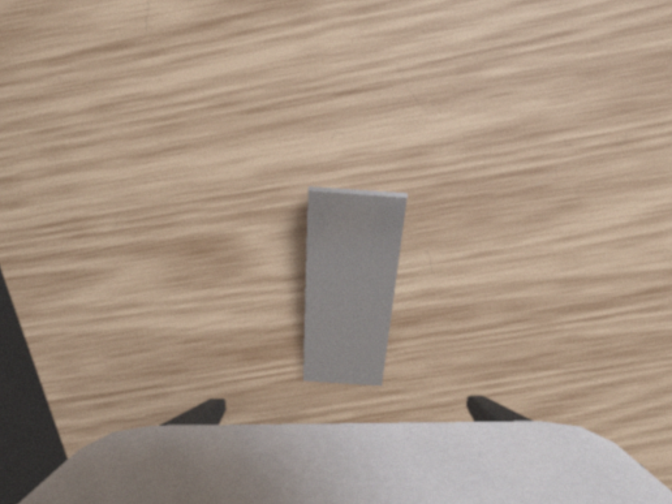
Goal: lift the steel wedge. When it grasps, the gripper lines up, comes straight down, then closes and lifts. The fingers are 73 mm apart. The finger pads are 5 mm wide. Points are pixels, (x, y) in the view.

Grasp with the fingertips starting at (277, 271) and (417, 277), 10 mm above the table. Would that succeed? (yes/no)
yes
